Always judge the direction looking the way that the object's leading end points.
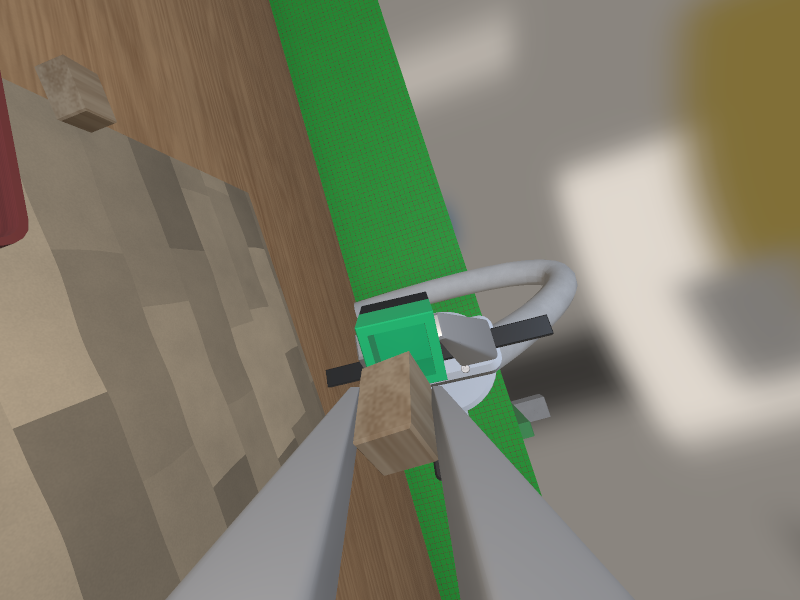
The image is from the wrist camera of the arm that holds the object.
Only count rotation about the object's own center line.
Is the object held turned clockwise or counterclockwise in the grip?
counterclockwise
